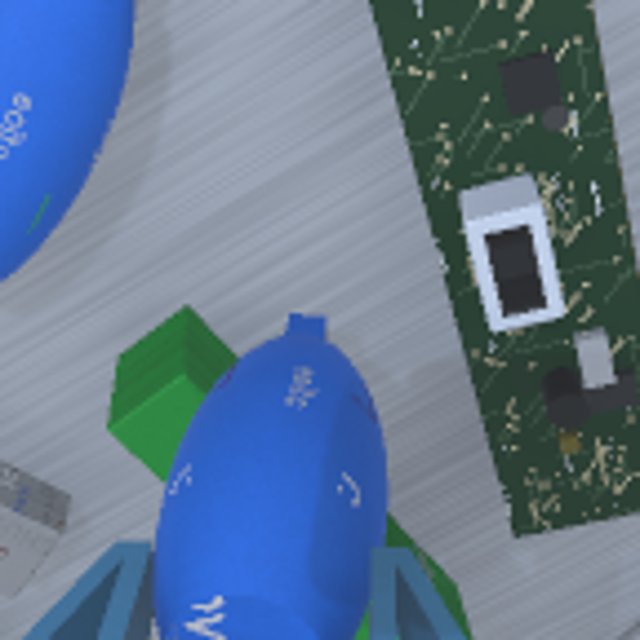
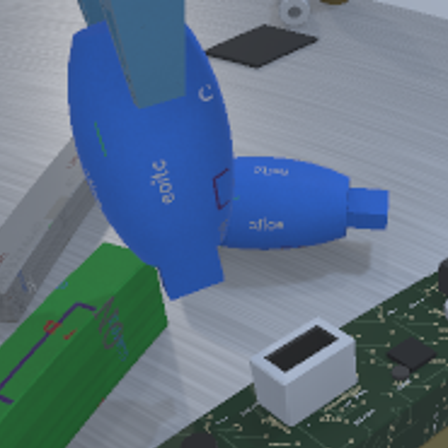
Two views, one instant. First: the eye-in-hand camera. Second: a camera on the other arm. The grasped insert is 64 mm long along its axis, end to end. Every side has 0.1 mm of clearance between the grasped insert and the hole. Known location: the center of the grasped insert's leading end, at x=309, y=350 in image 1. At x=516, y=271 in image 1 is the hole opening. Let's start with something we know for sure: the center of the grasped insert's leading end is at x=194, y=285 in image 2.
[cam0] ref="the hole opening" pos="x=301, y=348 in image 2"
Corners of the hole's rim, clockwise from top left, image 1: x=487, y=236, x=526, y=227, x=544, y=305, x=506, y=314
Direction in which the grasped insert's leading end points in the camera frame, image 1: [0.07, -0.52, 0.85]
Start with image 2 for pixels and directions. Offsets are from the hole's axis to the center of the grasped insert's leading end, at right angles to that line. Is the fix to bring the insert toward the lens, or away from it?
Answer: Toward the lens, 27 mm.
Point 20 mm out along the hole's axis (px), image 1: x=532, y=337
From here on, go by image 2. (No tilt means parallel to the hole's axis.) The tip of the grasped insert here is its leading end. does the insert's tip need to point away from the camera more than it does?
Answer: yes
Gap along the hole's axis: 0.003 m
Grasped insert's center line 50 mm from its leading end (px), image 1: x=263, y=572
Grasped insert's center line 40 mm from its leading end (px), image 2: x=151, y=128
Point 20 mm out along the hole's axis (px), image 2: x=290, y=268
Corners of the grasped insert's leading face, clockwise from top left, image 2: x=165, y=290, x=216, y=271, x=223, y=281, x=171, y=300
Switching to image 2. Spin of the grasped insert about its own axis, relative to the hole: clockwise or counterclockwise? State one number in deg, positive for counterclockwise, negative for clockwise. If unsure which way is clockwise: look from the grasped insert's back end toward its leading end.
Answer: -17
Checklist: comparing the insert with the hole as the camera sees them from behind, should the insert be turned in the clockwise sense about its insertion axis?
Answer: No
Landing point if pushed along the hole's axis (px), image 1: x=310, y=341
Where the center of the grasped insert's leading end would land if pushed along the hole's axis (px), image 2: x=196, y=294
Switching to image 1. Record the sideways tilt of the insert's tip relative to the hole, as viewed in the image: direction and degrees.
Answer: Right, 3°
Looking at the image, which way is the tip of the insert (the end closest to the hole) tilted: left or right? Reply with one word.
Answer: right
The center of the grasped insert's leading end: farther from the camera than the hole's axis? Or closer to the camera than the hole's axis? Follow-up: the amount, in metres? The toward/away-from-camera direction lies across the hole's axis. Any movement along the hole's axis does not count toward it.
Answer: Farther, 0.010 m
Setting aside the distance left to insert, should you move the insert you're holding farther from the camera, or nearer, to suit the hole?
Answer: Nearer
